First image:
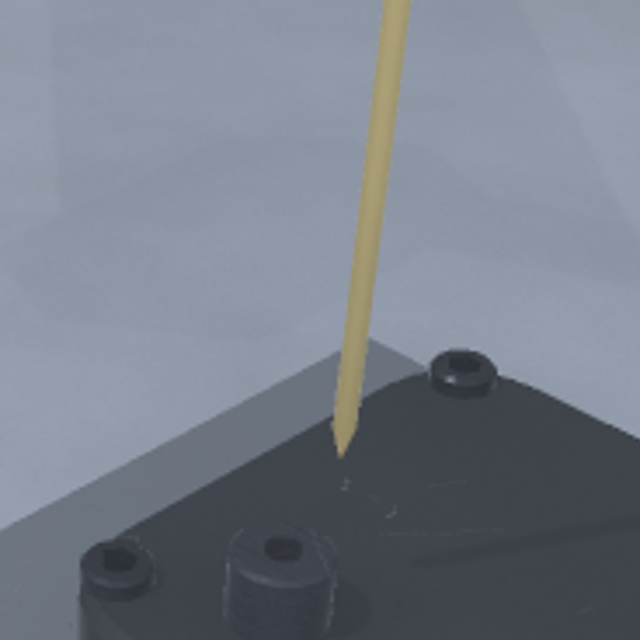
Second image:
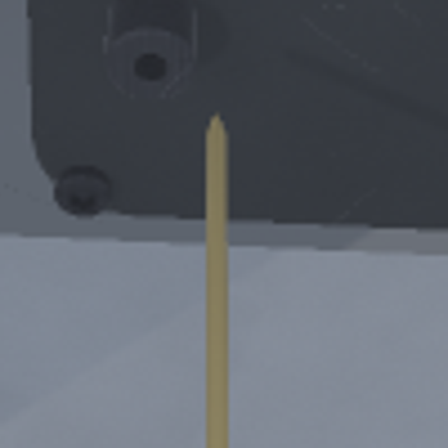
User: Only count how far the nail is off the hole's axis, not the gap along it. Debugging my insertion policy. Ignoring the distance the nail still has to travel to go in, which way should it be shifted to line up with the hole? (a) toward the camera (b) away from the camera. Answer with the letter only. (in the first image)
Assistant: a
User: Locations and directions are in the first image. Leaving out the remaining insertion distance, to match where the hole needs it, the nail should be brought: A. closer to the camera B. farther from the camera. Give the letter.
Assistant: A
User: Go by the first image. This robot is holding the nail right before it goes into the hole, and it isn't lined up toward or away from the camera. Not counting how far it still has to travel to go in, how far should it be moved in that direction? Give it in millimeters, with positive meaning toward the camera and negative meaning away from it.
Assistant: +5 mm
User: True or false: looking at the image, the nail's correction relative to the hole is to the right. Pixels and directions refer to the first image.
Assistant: False
